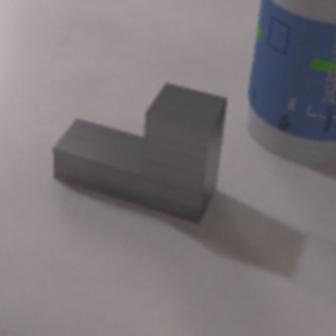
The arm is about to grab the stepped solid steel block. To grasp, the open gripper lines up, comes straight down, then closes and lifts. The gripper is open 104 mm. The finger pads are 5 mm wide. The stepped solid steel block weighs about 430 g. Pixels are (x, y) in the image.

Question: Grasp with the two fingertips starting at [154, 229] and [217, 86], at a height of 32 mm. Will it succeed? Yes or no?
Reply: Yes
